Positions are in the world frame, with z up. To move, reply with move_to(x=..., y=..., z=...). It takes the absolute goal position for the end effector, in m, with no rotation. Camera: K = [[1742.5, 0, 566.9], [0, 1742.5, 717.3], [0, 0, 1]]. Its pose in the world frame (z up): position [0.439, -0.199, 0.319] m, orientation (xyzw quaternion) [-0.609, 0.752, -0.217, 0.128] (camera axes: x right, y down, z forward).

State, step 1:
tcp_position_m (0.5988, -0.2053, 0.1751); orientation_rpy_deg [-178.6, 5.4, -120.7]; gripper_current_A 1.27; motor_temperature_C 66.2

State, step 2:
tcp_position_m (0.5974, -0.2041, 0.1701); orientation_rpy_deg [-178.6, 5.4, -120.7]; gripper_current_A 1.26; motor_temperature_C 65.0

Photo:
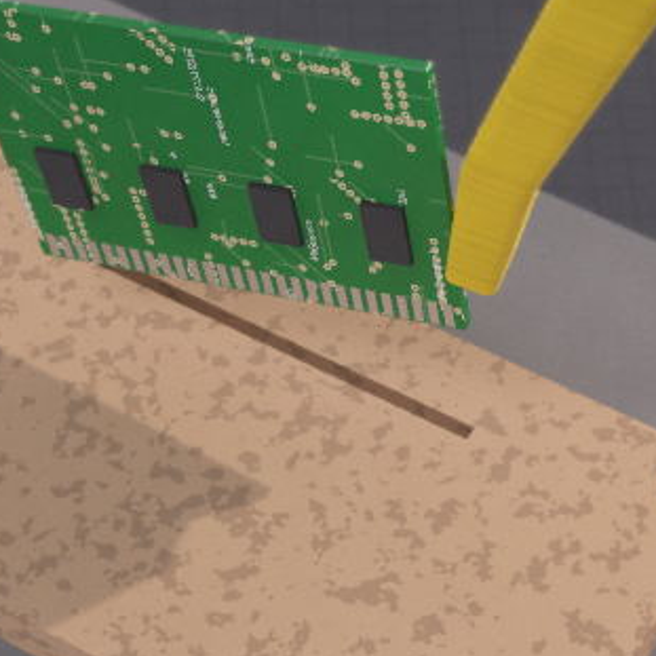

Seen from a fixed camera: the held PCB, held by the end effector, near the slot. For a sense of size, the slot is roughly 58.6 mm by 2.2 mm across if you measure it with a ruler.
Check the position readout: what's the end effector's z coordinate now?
0.1701
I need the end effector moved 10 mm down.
move_to(x=0.5974, y=-0.2041, z=0.1601)
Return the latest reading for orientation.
[-178.6, 5.4, -120.7]
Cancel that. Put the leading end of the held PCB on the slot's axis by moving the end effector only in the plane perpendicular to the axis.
move_to(x=0.5999, y=-0.2069, z=0.1701)
